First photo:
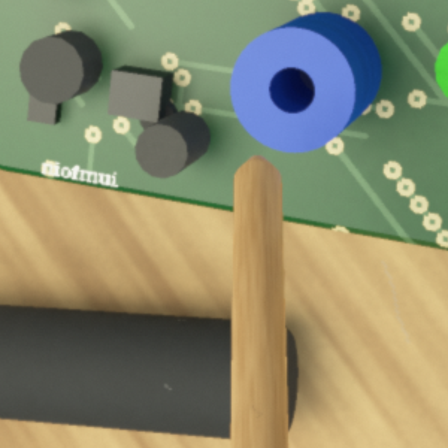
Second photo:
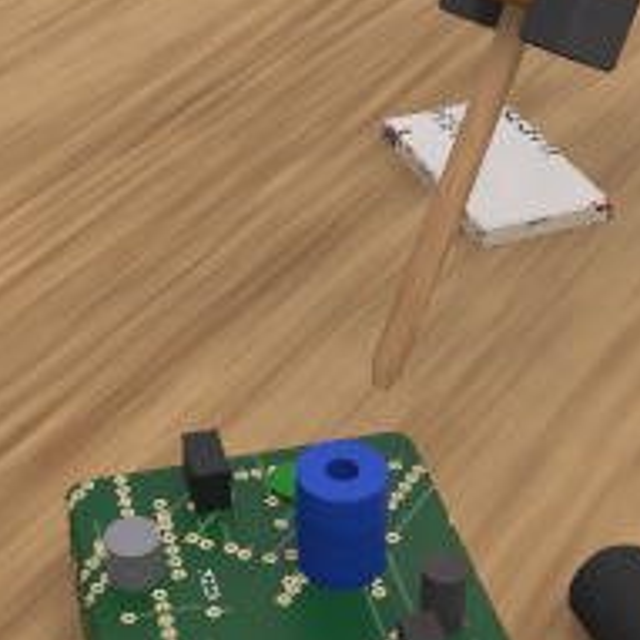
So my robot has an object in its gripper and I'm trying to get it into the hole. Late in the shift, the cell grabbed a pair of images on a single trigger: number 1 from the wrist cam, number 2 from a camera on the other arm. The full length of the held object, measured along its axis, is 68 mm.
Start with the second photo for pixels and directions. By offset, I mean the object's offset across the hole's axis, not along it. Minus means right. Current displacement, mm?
-4 mm
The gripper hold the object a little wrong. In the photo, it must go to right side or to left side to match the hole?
Left side
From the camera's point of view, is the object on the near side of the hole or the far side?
The far side.
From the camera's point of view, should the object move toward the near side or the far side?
Toward the near side.
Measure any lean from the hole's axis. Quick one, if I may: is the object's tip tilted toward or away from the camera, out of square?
Toward
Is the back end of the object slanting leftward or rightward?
It slants rightward.
